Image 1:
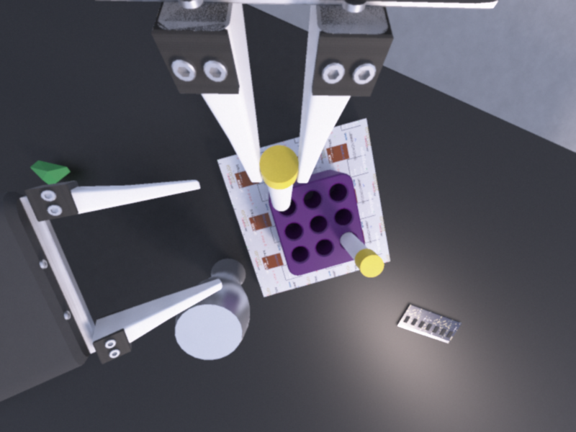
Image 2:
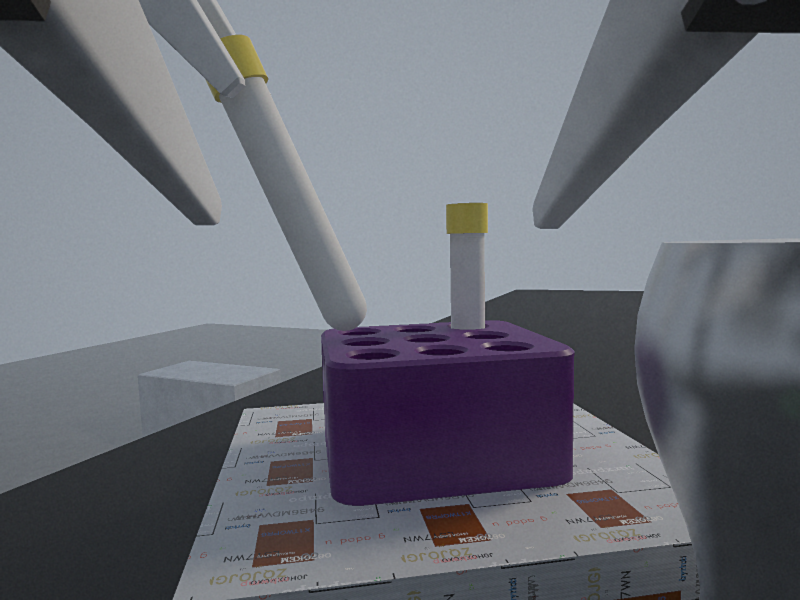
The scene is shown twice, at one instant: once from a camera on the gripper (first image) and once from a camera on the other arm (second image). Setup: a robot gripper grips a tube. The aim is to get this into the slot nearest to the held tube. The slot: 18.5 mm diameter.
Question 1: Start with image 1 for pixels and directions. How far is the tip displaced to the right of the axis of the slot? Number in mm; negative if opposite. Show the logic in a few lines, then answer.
Tip at (281, 203), slot at (287, 207)
Gap along the axis ≈ 11.1 mm
Pushed straight in, it lands at (280, 201)
Its miss has a component of 6.3 px to the left
Scale that way ≈ 0.99 px/mm
Offset = 6.3 / 0.99 = 6.4 mm
=> -6.4
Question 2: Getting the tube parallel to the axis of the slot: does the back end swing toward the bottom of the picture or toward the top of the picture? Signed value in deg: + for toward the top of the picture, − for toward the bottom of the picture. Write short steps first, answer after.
Tip at (281, 203)
50 mm back along its center line: (280, 191)
If it were straight, that would be at (284, 217)
The difference has a component of 24.9 px toward the top of the picture
At about 1.3 px/mm, that's 24.9 / 1.3 = 19.2 mm
Its back end leans asin(19.2 / 50) = 23° that way, so its tip points toward the bottom of the picture
=> -23
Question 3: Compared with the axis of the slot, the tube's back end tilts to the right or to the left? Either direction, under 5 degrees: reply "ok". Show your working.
Tip at (281, 203)
50 mm back along its center line: (280, 191)
If it were straight, that would be at (284, 217)
The difference has a component of 3.6 px to the left
At about 1.32 px/mm, that's 3.6 / 1.32 = 2.7 mm
Its back end leans asin(2.7 / 50) = 3° that way, so its tip points to the right
=> ok
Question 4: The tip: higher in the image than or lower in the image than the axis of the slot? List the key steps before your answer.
Tip at (281, 203), slot at (287, 207)
Gap along the axis ≈ 11.1 mm
Pushed straight in, it lands at (280, 201)
Its miss has a component of 5.8 px toward the top of the picture
Scale that way ≈ 0.97 px/mm
Offset = 5.8 / 0.97 = 6.0 mm
=> Higher
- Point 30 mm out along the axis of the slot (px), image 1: (289, 214)
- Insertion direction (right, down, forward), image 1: [-0.08, -0.25, 0.96]
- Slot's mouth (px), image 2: (372, 353)
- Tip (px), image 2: (353, 328)
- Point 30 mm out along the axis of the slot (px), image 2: (370, 276)
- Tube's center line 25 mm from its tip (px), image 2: (325, 267)
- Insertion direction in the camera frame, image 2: [0.03, 0.99, 0.11]
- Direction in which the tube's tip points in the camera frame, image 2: [0.41, 0.90, 0.12]
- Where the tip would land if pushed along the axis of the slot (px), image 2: (354, 357)
